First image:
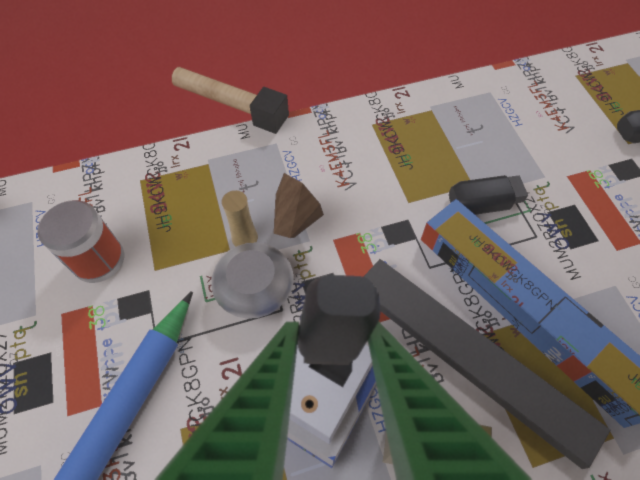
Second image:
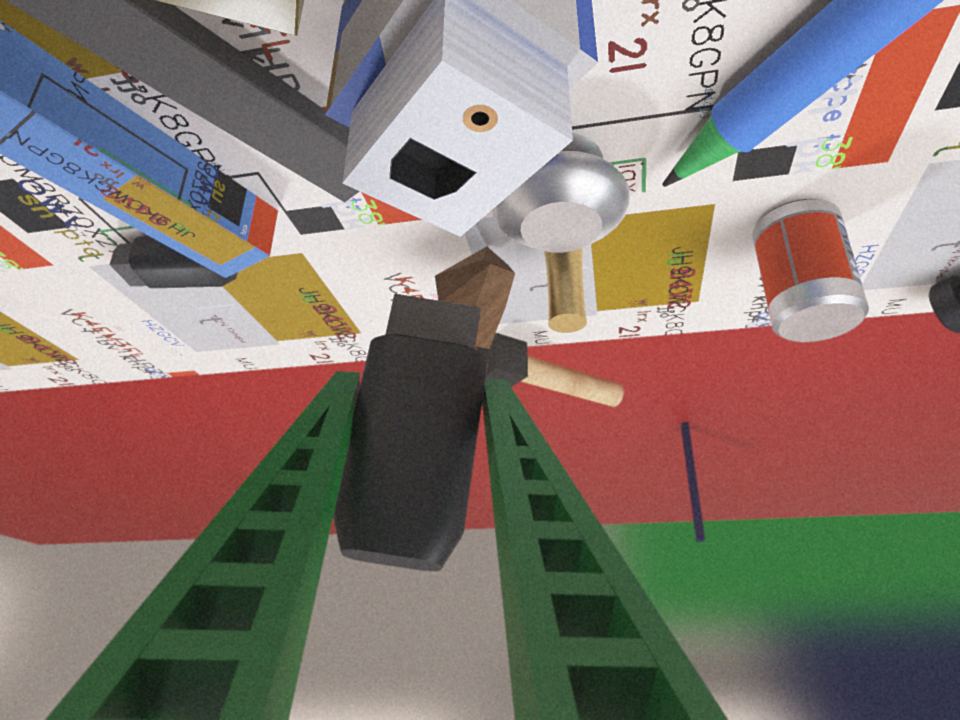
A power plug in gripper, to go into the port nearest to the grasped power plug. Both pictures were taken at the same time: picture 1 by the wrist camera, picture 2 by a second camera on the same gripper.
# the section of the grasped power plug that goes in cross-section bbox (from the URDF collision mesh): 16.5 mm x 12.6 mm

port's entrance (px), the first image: (333, 363)
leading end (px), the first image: (326, 347)
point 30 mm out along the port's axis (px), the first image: (334, 343)
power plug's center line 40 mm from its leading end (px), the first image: (342, 304)
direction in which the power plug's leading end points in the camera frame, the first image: [-0.12, 0.51, 0.85]
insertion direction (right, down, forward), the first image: [0.00, 0.48, 0.88]
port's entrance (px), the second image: (427, 173)
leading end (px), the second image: (436, 315)
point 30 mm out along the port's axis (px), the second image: (421, 283)
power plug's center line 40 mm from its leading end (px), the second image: (399, 519)
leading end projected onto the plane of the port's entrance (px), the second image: (443, 158)
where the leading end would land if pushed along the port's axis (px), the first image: (325, 375)
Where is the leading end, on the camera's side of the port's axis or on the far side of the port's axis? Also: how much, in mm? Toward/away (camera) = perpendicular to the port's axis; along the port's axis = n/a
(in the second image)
camera's side, 5 mm
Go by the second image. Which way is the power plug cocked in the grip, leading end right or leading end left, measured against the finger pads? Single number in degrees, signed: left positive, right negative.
-7
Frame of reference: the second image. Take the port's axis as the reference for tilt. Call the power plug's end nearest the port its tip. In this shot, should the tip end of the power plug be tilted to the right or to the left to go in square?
It should be tilted to the left.
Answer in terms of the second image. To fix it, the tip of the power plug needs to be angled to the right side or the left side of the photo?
It needs to be angled to the left side.
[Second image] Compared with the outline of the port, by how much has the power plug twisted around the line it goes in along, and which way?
Anticlockwise, 31°.
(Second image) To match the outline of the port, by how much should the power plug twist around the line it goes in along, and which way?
Clockwise, 31°.
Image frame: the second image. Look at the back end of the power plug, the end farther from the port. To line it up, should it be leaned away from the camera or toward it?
Toward it
